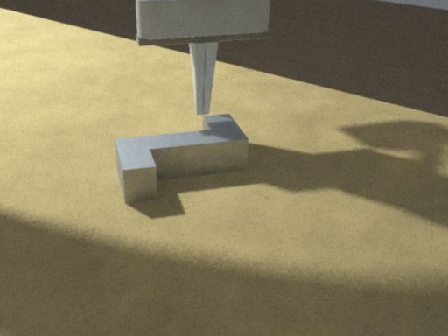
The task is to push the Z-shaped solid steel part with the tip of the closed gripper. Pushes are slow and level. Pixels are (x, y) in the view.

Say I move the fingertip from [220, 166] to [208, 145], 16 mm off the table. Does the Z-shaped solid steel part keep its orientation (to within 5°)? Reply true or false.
false
